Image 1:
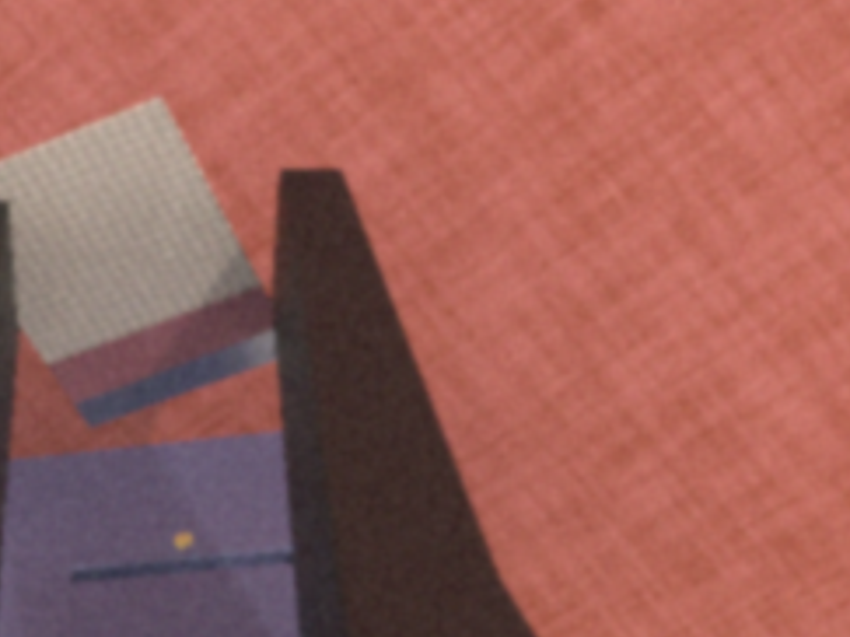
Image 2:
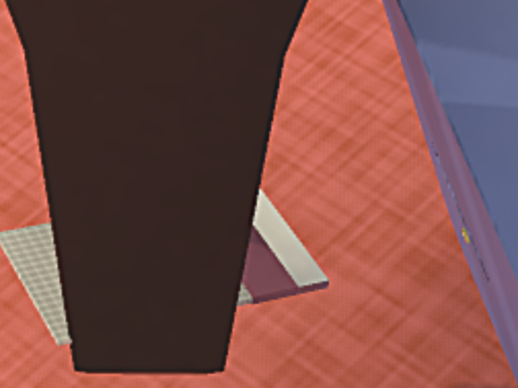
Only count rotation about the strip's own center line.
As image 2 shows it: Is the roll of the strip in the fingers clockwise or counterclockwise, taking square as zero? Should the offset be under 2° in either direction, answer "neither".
Counterclockwise
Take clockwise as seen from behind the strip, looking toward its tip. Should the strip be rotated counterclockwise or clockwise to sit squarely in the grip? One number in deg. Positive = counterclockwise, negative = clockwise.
-6
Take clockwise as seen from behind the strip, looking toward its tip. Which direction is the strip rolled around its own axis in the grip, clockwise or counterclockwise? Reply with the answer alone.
Counterclockwise
